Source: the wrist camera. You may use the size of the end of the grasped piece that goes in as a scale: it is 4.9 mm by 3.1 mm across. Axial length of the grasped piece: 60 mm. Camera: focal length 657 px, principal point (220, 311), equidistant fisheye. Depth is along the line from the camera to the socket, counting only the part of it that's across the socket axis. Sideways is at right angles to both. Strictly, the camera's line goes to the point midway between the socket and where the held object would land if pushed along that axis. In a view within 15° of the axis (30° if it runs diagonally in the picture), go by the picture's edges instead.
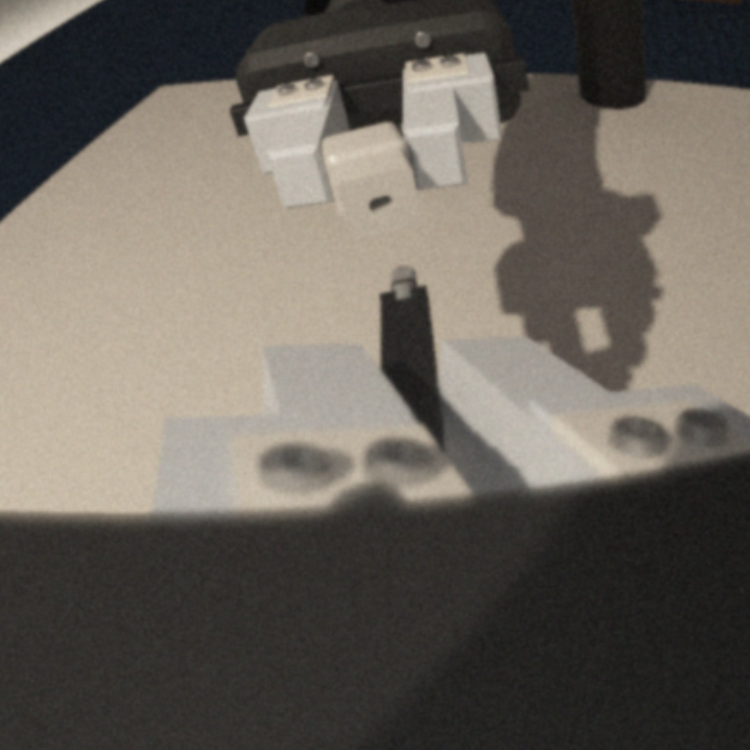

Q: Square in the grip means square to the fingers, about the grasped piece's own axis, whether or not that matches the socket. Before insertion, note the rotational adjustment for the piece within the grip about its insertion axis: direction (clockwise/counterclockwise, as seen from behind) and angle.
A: Clockwise, 18°

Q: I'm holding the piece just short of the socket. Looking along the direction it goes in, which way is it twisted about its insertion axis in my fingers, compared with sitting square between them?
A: Counterclockwise
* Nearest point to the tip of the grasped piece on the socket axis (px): (401, 259)

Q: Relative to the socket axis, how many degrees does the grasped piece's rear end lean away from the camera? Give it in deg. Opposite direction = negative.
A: -6

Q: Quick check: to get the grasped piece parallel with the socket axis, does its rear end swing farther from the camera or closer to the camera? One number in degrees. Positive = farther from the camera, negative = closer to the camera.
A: 6
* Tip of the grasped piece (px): (402, 269)
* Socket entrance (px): (381, 204)
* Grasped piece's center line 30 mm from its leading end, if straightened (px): (438, 378)

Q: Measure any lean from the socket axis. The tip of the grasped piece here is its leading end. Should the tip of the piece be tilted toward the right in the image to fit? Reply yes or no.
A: no

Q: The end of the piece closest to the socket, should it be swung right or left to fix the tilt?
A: It should be swung left.
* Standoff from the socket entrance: 22.2 mm

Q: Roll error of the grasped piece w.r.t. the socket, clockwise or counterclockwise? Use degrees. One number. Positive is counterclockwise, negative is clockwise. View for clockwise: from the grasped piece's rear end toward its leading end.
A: 1
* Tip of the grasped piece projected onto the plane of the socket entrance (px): (382, 213)

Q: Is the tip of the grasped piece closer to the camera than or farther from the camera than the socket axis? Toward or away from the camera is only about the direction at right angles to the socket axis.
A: Farther
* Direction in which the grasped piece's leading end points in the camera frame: [0.20, -0.55, 0.81]
